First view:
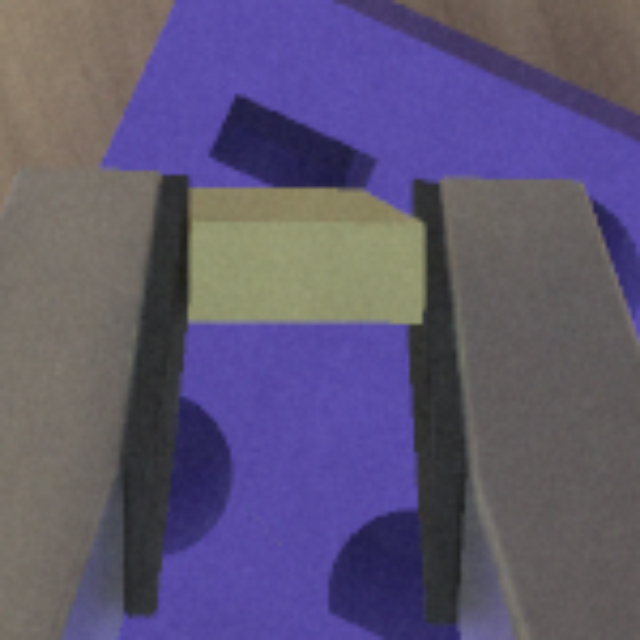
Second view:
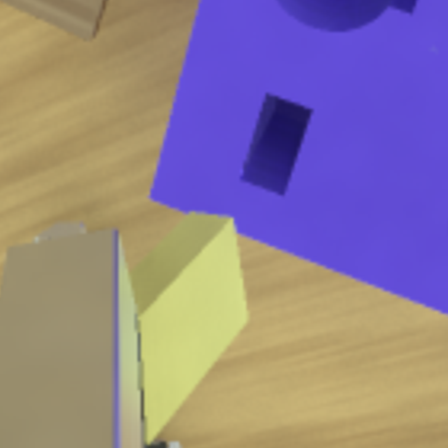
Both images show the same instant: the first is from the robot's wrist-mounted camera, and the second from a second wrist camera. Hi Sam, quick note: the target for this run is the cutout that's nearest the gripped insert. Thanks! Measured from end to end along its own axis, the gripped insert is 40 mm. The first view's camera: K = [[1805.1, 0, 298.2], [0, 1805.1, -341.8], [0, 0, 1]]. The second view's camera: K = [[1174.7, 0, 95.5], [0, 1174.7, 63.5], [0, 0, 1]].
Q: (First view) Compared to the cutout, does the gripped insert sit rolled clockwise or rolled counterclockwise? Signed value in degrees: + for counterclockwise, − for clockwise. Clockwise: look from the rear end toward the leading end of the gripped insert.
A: 23

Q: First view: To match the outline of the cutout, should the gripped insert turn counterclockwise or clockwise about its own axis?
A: Clockwise

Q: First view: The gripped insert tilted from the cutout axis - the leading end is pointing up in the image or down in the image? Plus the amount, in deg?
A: Down, 10 degrees

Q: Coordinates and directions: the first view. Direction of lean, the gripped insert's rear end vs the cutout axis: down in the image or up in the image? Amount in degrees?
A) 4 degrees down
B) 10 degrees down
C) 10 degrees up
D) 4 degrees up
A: C

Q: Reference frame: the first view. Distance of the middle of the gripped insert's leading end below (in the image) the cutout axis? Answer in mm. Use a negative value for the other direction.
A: -0.5

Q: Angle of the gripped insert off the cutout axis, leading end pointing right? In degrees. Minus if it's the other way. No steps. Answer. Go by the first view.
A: -4
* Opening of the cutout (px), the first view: (293, 158)
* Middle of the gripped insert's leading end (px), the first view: (274, 224)
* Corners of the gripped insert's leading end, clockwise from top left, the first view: (189, 186), (360, 189), (360, 261), (187, 259)
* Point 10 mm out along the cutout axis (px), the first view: (292, 183)
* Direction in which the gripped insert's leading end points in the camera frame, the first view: [-0.06, 0.23, 0.97]
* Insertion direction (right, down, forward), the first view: [0.01, 0.05, 1.00]
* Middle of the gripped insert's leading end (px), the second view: (219, 266)
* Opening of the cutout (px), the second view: (275, 145)
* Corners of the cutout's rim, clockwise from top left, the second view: (266, 92), (313, 109), (283, 196), (239, 179)
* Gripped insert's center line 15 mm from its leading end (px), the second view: (156, 336)
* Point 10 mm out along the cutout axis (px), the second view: (256, 184)
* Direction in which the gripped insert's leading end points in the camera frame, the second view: [0.53, -0.38, 0.76]
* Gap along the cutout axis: 26.2 mm
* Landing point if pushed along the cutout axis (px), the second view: (272, 153)
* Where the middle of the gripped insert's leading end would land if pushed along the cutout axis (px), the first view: (280, 152)

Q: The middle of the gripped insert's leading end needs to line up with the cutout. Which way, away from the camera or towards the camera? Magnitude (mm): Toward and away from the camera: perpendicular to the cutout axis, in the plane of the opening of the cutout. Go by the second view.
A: Towards, 1.3 mm

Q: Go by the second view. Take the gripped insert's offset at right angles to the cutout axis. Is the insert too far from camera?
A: Yes

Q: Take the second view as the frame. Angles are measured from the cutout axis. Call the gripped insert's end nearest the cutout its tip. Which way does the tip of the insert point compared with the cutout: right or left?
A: Right

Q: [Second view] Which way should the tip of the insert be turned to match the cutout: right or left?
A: Left
